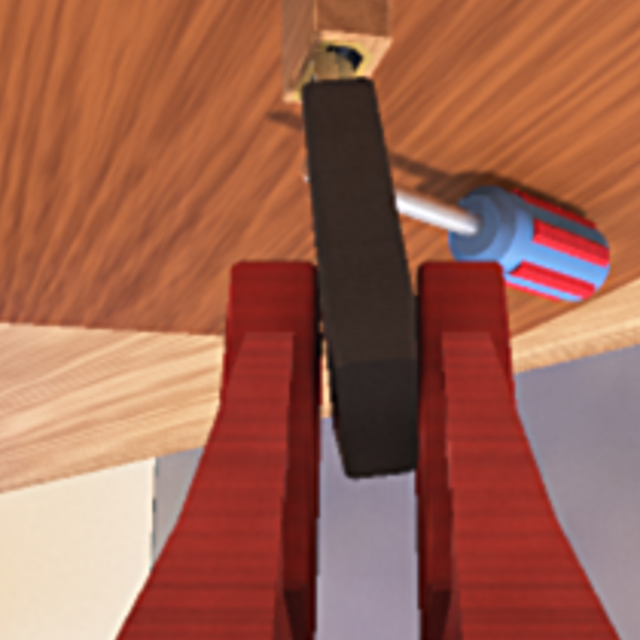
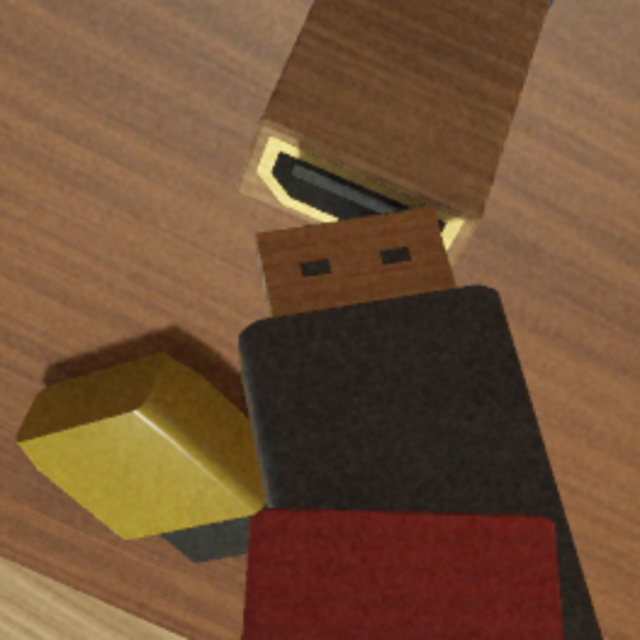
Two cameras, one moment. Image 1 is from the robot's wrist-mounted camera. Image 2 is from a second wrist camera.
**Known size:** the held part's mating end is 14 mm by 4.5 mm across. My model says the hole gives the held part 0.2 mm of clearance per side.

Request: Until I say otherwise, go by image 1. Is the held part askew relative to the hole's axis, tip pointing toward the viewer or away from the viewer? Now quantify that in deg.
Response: away, 28°
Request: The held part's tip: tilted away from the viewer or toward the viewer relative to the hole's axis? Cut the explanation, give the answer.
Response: away
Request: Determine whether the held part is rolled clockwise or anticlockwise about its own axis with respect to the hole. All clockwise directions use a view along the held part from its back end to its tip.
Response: anticlockwise
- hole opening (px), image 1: [334, 73]
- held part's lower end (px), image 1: [334, 98]
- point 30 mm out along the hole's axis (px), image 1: [338, 318]
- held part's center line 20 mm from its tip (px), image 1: [350, 211]
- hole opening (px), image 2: [355, 204]
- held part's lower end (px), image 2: [344, 234]
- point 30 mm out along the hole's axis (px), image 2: [236, 516]
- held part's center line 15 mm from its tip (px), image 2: [384, 397]
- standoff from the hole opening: 3.3 mm
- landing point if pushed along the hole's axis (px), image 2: [355, 204]
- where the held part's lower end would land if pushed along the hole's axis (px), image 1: [334, 73]
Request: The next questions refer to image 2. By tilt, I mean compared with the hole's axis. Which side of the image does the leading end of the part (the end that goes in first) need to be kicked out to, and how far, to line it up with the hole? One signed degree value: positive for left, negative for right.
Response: -28°
